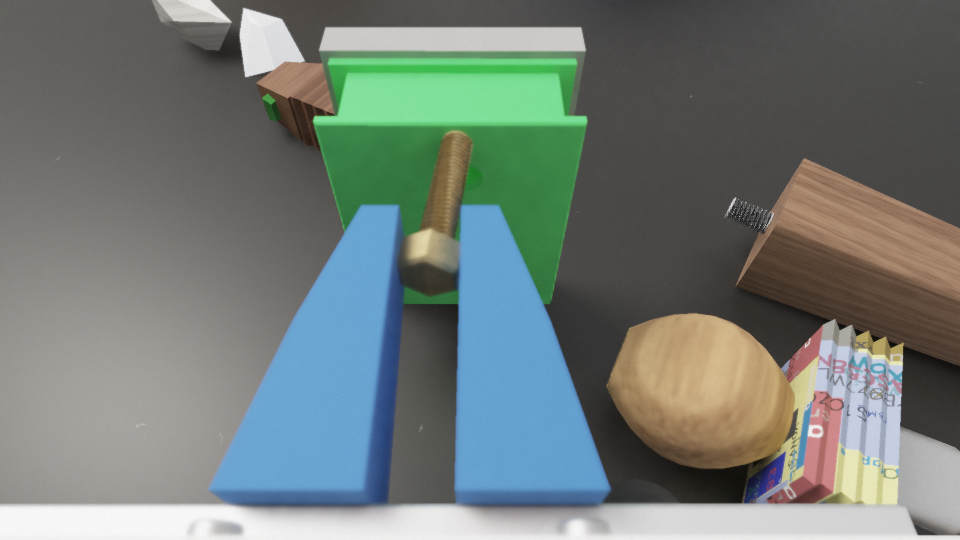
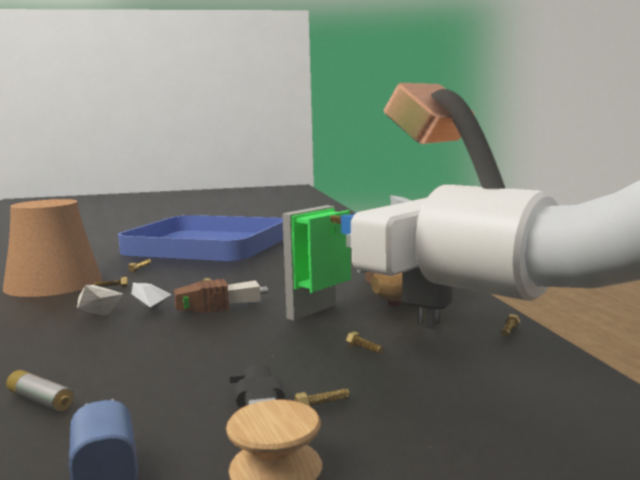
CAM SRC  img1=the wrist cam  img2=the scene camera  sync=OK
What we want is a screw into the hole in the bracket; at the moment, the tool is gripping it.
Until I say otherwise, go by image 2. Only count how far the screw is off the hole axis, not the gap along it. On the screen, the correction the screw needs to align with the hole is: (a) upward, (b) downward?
(b) downward

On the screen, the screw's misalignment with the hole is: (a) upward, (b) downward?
(a) upward

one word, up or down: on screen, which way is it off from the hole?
up

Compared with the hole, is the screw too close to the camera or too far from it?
Too close

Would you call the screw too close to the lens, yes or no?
Yes

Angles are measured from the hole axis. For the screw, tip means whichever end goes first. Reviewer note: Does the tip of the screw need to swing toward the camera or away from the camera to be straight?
The tip needs to swing 7° toward the camera.

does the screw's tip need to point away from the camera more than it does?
no
